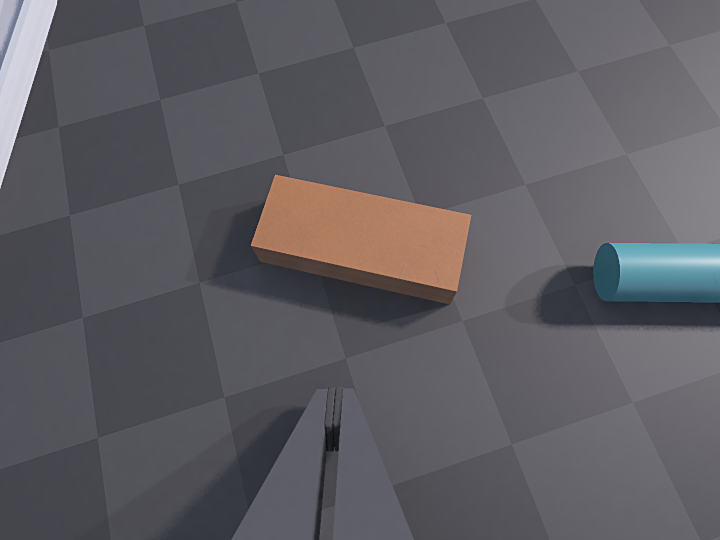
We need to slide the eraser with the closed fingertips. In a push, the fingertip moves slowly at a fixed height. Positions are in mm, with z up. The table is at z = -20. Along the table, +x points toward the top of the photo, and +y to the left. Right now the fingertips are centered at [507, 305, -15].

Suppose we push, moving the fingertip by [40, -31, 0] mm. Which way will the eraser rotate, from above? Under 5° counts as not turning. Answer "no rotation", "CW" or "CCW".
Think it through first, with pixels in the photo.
The push goes from [336, 399] to [440, 260].
In the photo, it goes mostly up.
The center of mass is at [362, 239].
The push's line passes right of the center of mass.
Pushing up, right of the center of mass, turns it counterclockwise.
Answer: CCW
